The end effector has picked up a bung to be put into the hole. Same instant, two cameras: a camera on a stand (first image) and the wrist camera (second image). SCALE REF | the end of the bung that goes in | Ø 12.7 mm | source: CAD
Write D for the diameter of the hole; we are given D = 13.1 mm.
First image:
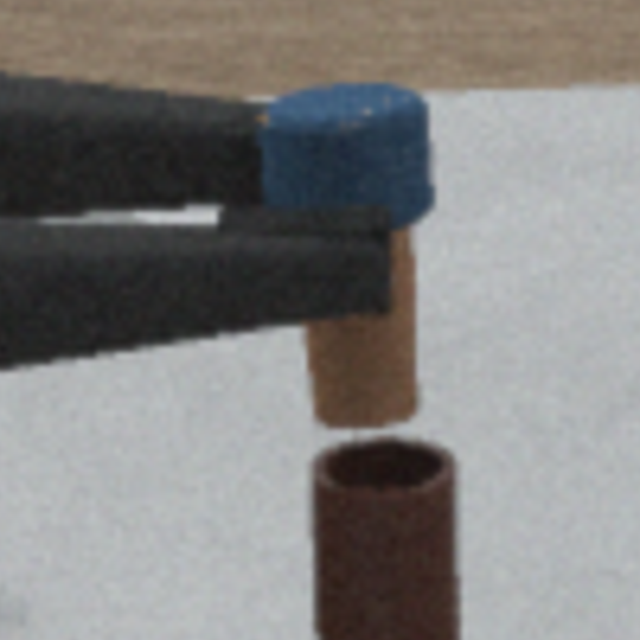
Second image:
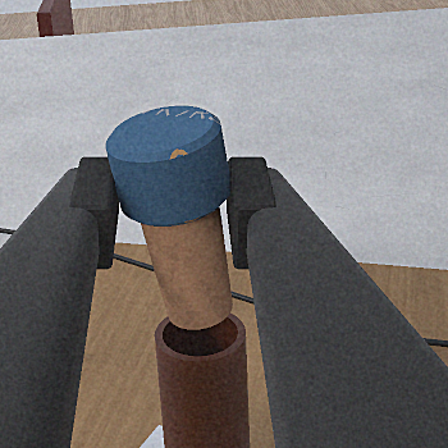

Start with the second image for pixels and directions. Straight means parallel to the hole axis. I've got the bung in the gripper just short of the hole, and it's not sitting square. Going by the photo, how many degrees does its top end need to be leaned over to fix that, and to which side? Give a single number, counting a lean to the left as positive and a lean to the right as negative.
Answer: -7°
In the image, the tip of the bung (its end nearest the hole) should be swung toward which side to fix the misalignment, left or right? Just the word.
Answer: left
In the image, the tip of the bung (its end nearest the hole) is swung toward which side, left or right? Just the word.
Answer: right
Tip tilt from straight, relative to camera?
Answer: 3° away from the camera.
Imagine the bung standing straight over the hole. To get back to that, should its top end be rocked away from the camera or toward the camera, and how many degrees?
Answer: Away from the camera, 3 degrees.
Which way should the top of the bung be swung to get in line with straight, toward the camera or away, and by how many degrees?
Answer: Away from the camera, 3°
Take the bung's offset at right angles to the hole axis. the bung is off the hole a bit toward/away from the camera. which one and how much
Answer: toward, 2 mm
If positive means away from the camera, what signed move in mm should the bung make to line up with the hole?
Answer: +2 mm
